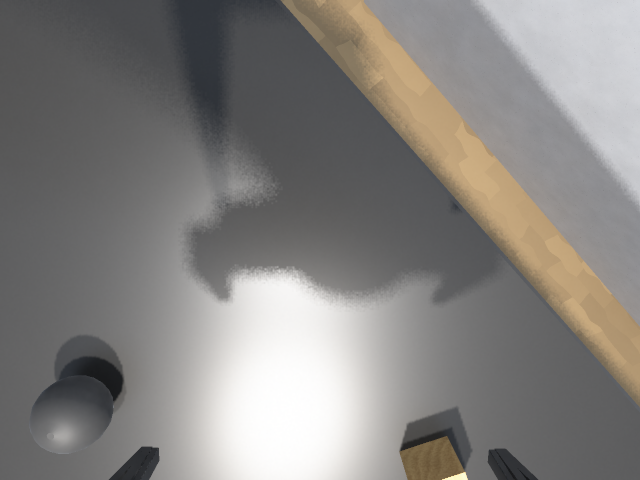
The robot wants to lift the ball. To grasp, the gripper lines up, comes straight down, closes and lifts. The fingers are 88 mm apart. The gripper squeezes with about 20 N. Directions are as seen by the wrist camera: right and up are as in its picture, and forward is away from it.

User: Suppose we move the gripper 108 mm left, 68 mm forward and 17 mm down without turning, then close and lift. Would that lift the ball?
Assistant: Yes.
